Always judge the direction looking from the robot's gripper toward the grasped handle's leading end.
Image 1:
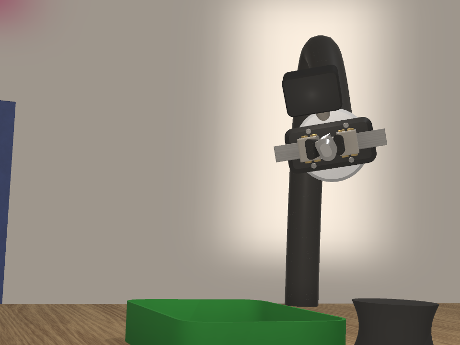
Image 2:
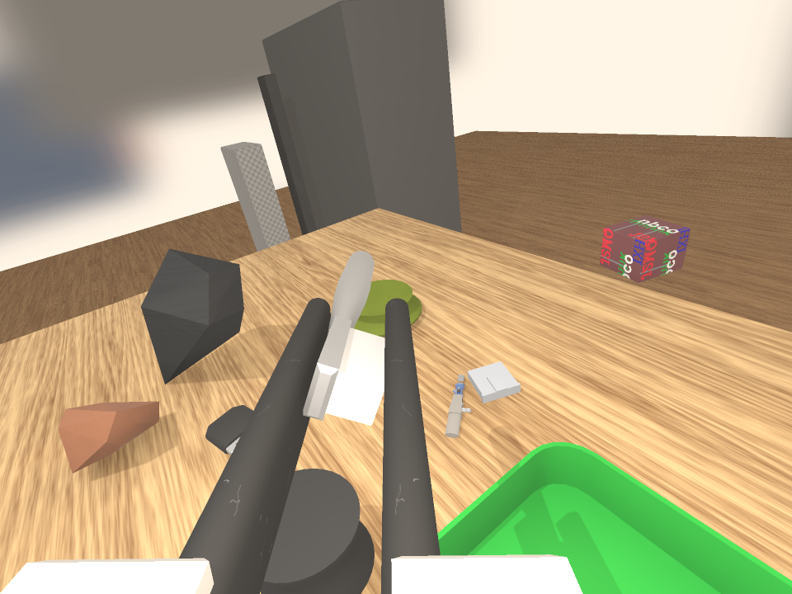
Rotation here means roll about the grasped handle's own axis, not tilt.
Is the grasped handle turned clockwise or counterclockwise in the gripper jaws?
Clockwise
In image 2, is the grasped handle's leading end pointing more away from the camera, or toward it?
Away
